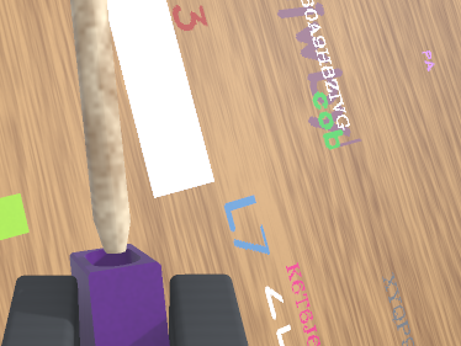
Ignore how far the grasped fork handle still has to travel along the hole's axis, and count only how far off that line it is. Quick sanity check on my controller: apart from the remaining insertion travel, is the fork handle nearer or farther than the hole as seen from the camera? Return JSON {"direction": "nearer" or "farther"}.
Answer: {"direction": "nearer"}
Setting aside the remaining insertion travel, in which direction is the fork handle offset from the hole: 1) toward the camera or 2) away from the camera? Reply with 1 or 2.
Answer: 1
